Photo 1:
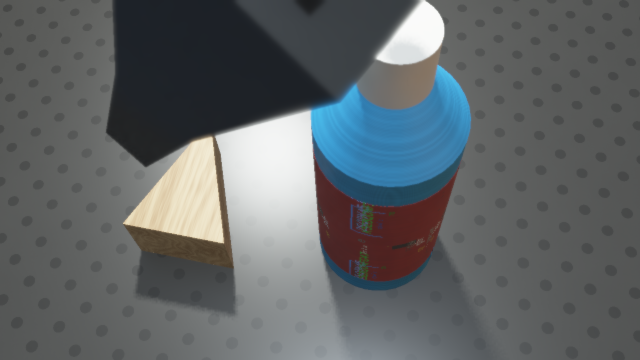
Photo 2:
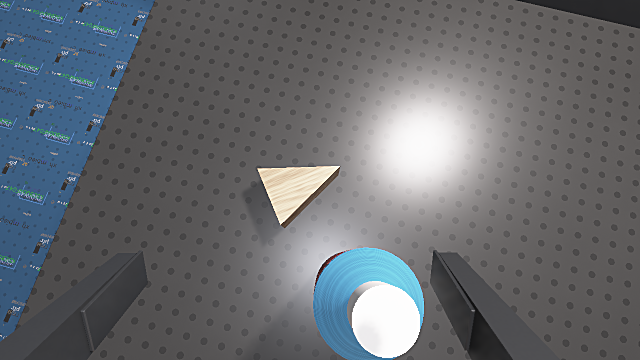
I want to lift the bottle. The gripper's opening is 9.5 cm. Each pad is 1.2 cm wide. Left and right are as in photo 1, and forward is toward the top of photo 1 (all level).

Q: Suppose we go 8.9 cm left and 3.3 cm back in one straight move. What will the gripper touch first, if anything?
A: Nothing
